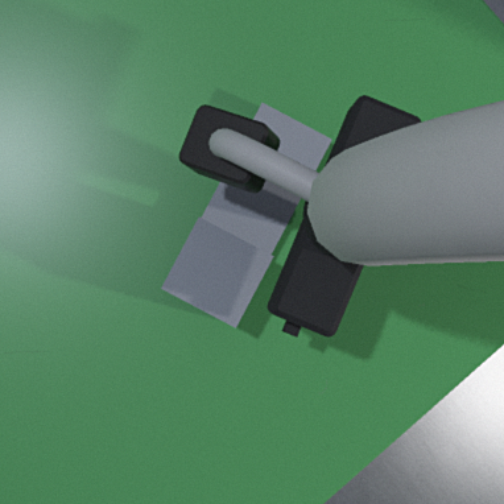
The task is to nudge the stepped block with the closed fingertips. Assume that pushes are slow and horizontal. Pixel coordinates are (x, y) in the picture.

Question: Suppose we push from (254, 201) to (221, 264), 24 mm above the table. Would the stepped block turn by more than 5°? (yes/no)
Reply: no
